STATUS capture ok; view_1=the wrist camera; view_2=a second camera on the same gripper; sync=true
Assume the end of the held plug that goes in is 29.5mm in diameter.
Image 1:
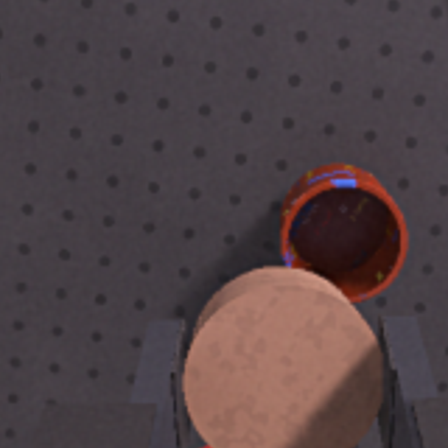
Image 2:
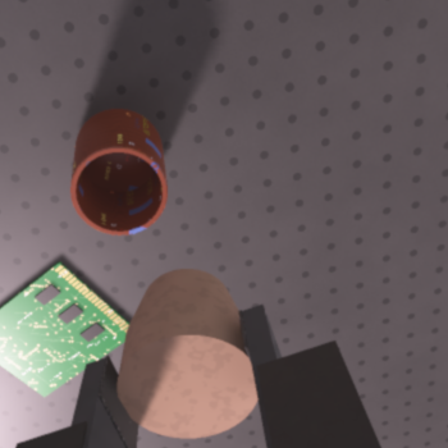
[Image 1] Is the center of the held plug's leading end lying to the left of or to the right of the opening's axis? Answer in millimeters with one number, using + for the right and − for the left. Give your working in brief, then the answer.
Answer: Leading end at (272, 325), opening at (344, 243)
Gap along the axis ≈ 75.1 mm
Pushed straight in, it lands at (274, 245)
Its miss has a component of 69.9 px to the left
Scale that way ≈ 3.82 px/mm
Offset = 69.9 / 3.82 = 18.3 mm
Answer: -18.3
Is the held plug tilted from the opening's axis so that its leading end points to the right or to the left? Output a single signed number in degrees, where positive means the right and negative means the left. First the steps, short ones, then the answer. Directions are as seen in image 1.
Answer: Leading end at (272, 325)
30 mm back along its center line: (284, 381)
If it were straight, that would be at (271, 379)
The difference has a component of 12.9 px to the right
At about 6.46 px/mm, that's 12.9 / 6.46 = 2.0 mm
Its tail end leans asin(2.0 / 30) = 4° that way, so its leading end points to the left
Answer: -4
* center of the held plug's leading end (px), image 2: (186, 305)
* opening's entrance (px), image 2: (119, 193)
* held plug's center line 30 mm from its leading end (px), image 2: (188, 387)
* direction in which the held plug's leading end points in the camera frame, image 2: [-0.01, -0.65, 0.76]
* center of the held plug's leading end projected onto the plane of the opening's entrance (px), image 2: (168, 173)
